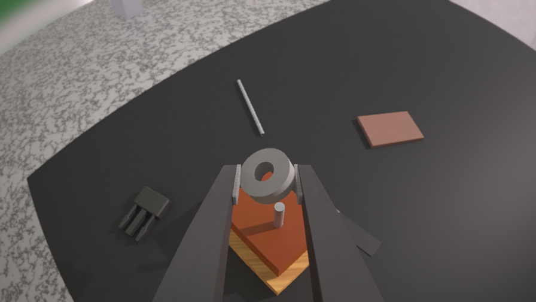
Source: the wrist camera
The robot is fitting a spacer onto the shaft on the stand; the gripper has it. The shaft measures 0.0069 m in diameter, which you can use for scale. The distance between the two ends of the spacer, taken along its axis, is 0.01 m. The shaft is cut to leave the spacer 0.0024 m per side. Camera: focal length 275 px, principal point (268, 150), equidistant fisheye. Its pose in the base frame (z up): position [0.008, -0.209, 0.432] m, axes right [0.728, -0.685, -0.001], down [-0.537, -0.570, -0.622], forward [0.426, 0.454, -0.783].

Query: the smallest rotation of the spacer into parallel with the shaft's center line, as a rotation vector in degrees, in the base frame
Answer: [13, 18, 0]
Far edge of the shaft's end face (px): (279, 202)
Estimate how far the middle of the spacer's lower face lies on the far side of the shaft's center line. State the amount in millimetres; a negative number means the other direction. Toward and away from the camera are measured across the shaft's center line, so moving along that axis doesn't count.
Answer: -1
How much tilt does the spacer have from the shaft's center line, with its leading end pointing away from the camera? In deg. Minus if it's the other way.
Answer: 4
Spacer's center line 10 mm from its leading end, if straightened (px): (271, 170)
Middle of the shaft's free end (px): (279, 206)
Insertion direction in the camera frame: [0.00, 0.62, 0.78]
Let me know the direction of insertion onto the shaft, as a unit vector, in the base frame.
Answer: [0.00, 0.00, -1.00]
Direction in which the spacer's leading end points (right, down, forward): [0.38, 0.54, 0.75]
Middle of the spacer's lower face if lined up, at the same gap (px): (281, 180)
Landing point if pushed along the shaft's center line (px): (270, 206)
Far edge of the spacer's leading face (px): (271, 158)
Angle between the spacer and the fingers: 68°
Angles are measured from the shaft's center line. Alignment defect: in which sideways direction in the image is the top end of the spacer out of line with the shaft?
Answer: Left
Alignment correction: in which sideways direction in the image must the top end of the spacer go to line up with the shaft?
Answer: Right
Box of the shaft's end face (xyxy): [274, 202, 284, 211]
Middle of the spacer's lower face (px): (270, 180)
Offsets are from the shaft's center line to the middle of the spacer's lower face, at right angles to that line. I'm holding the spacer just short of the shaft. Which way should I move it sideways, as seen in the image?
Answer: Right.
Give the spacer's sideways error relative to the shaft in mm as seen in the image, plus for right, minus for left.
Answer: -6 mm
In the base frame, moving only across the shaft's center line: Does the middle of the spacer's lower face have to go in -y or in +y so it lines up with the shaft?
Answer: -y
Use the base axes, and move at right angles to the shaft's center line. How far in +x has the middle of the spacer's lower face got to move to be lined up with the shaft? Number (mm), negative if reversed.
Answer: 5
